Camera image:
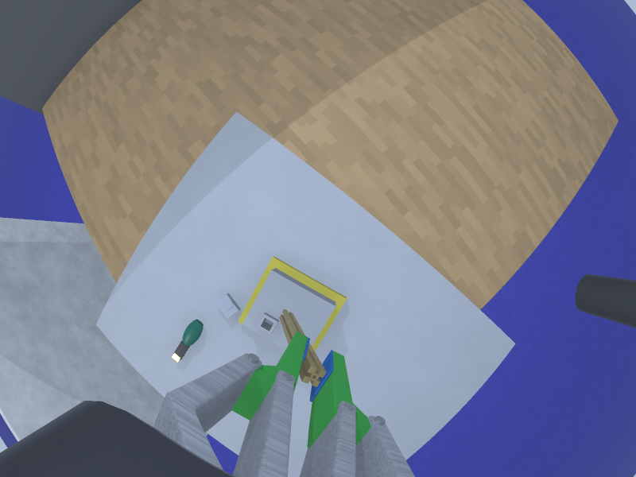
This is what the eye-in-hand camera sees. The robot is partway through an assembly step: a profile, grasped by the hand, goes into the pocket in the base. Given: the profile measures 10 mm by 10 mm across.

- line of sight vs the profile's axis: 15 degrees
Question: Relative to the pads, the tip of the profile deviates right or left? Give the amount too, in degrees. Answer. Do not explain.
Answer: left, 13 degrees
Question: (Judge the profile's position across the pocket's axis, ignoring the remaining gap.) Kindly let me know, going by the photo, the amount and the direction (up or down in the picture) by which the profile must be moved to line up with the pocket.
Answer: Down, 14.1 mm
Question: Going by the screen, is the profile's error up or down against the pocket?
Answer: The error is up on the screen.
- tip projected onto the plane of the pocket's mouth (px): (287, 312)
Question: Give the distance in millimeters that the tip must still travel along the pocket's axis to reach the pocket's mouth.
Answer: Hard to tell at this size: probably 0 to 18 mm. A closer look would help.
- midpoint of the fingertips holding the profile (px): (311, 358)
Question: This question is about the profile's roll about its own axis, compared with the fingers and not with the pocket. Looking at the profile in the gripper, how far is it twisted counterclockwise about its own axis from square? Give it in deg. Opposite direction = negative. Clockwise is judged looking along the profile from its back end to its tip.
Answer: 1
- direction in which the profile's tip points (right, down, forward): [-0.21, 0.02, 0.98]
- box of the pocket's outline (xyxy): [260, 317, 273, 331]
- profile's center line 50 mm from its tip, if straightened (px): (276, 330)
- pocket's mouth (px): (267, 324)
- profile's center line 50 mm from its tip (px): (292, 330)
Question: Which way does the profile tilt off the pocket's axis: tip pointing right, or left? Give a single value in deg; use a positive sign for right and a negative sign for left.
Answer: -15
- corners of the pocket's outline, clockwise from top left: (265, 317), (273, 323), (269, 331), (260, 326)
